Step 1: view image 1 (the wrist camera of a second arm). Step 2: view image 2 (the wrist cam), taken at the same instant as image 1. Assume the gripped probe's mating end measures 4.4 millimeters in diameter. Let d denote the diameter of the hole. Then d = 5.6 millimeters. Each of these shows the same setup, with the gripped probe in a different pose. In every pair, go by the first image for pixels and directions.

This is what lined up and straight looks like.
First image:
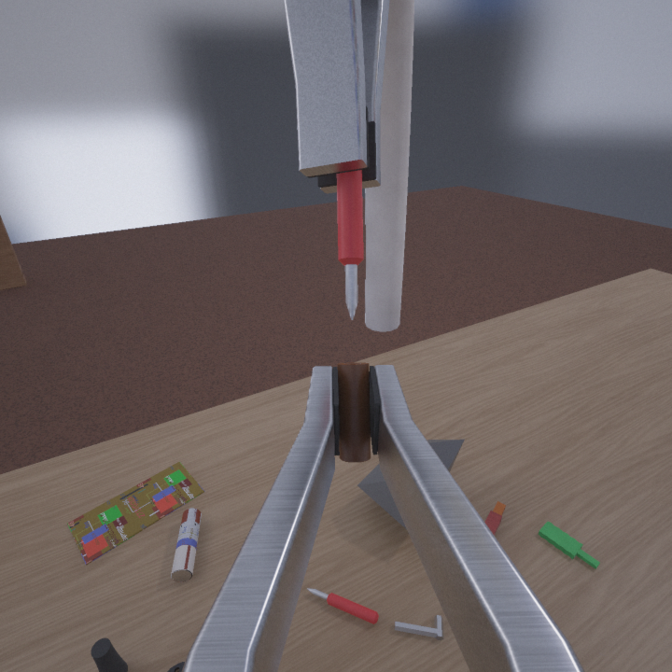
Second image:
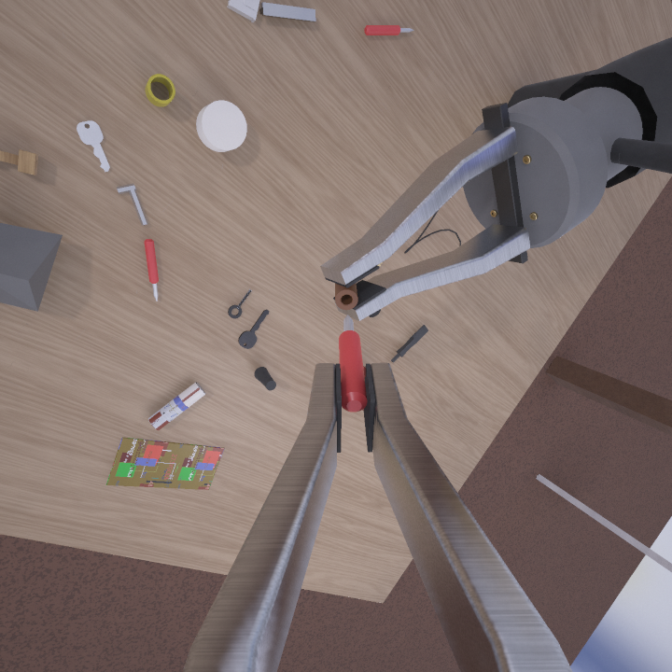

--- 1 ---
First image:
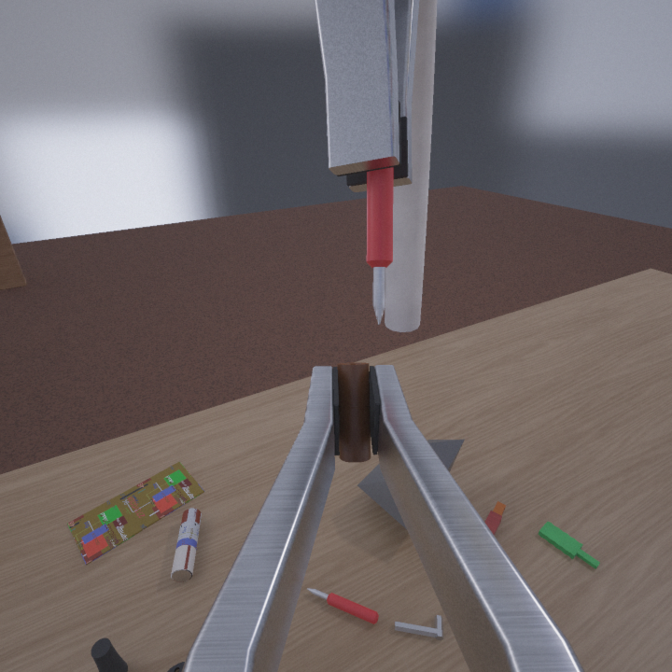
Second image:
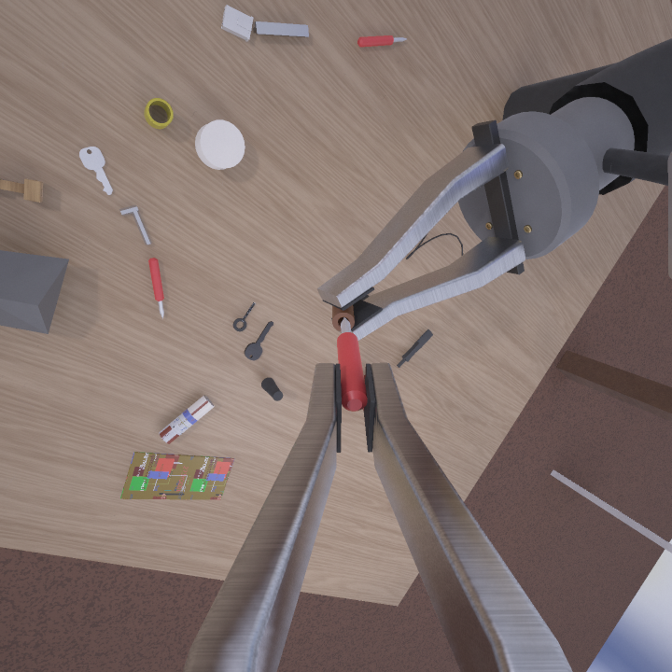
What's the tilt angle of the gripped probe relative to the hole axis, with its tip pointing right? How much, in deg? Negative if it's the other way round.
-1.5
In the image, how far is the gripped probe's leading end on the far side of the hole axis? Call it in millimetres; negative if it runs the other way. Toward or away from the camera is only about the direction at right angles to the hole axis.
-3.2
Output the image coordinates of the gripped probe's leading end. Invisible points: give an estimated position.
(379, 324)
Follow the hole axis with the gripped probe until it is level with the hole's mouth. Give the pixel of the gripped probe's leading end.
(379, 363)
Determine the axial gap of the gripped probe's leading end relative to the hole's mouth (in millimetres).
13.9 mm

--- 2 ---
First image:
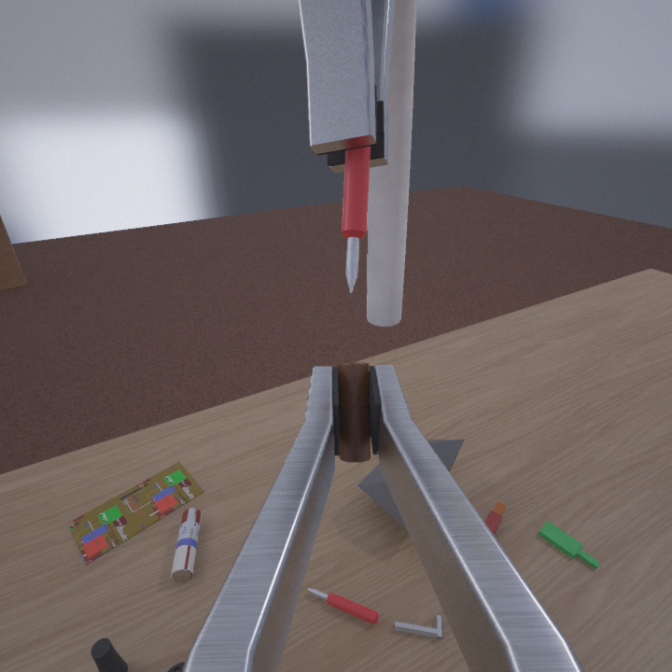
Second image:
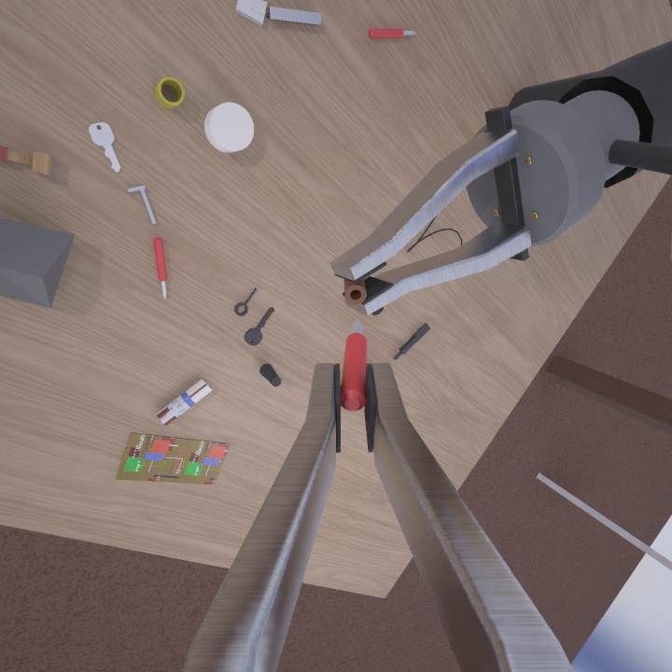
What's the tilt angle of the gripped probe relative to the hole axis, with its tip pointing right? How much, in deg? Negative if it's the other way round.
-4.0
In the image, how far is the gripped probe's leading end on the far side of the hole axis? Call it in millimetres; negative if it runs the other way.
+0.3
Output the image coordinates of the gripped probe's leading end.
(350, 292)
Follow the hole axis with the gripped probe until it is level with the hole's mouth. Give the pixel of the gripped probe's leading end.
(352, 363)
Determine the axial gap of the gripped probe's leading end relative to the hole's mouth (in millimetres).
25.5 mm
